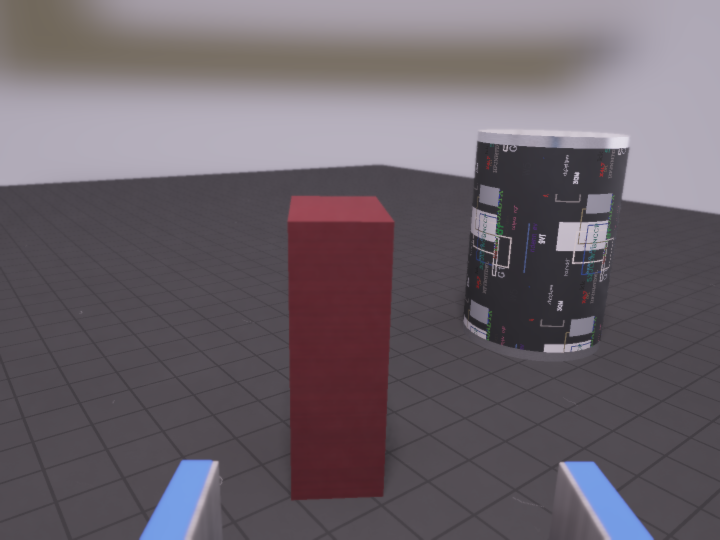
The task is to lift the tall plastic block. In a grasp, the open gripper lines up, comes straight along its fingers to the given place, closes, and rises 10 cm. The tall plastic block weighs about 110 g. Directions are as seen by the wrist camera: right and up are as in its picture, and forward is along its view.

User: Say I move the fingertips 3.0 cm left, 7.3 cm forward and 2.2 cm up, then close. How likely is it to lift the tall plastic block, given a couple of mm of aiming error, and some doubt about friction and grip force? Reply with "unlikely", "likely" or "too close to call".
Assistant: too close to call
